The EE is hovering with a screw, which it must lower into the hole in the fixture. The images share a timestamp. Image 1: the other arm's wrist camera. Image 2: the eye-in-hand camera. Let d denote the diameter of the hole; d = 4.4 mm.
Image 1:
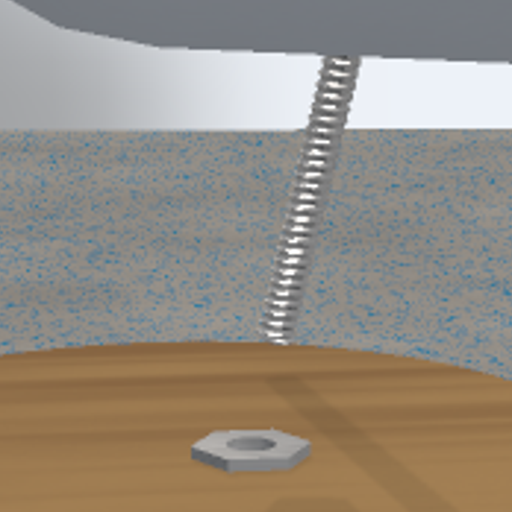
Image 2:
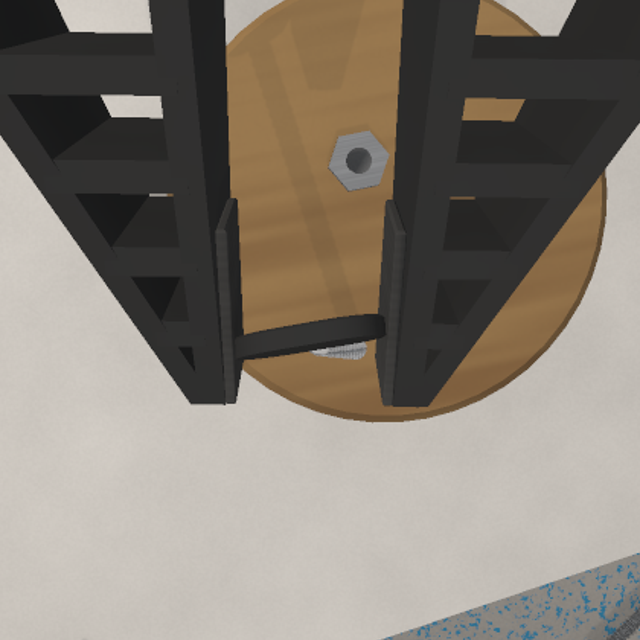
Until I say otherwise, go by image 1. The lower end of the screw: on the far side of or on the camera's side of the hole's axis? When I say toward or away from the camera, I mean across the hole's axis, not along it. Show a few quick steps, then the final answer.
Tip at (275, 338), hole at (251, 444)
Gap along the axis ≈ 2.2 mm
Pushed straight in, it lands at (275, 359)
Its miss has a component of 84.1 px away from the camera
Scale that way ≈ 2.62 px/mm
Offset = 84.1 / 2.62 = 32.1 mm
Answer: Far side
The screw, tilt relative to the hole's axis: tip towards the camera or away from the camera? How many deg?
Away, 9°
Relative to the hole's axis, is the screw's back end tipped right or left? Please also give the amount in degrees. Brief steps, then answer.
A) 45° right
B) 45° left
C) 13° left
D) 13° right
Tip at (275, 338)
20 mm back along its center line: (319, 153)
If it were straight, that would be at (275, 141)
The difference has a component of 44.1 px right
At about 10.11 px/mm, that's 44.1 / 10.11 = 4.4 mm
Its back end leans asin(4.4 / 20) = 13° that way, so its tip points left
Answer: D
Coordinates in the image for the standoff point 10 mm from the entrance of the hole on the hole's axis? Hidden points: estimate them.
(250, 332)
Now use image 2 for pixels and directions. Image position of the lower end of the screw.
(355, 348)
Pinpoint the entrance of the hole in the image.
(358, 160)
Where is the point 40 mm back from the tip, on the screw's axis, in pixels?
(309, 337)
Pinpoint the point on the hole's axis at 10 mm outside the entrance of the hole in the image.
(365, 149)
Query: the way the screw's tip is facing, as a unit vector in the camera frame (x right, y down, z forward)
[0.21, 0.03, 0.98]
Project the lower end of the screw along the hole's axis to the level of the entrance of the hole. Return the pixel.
(354, 347)
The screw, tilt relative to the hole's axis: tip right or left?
Right
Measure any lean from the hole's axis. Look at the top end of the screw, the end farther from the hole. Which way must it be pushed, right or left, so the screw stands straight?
Right
